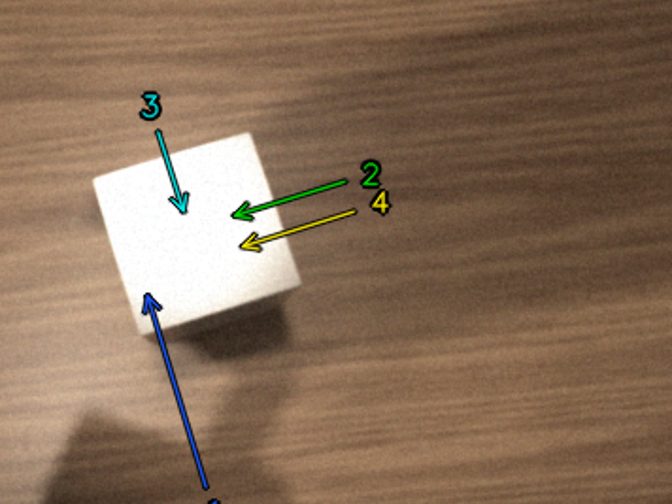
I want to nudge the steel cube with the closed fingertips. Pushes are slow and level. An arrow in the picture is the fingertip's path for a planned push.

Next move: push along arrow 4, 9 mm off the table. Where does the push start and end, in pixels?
From (354, 211) to (242, 246)

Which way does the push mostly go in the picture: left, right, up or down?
left

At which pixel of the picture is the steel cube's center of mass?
(198, 249)

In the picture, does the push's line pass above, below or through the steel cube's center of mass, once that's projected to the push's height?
Through it

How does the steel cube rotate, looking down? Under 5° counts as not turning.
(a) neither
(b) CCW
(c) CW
a
